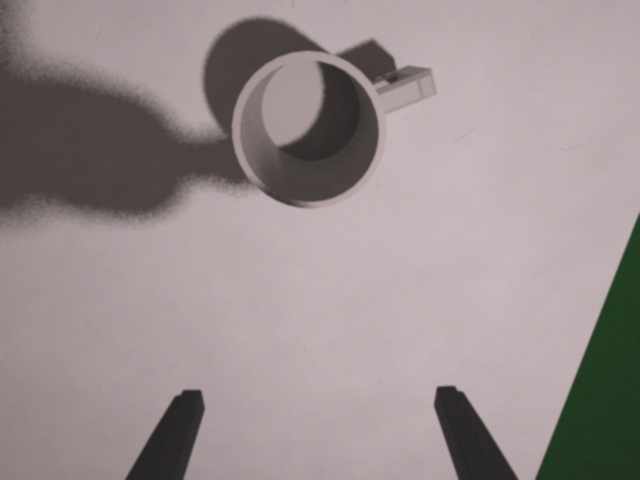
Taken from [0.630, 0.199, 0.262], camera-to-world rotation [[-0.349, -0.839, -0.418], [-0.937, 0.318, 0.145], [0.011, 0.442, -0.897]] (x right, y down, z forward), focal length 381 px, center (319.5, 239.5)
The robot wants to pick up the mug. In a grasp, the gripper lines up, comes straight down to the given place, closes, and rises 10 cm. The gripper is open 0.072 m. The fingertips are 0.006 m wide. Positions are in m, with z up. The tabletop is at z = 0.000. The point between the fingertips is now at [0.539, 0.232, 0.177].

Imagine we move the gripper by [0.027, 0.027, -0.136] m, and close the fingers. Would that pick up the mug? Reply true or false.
false

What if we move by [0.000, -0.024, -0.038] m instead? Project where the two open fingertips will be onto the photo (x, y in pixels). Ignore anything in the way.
[284, 303] and [466, 300]

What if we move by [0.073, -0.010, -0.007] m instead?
[107, 167] and [401, 164]
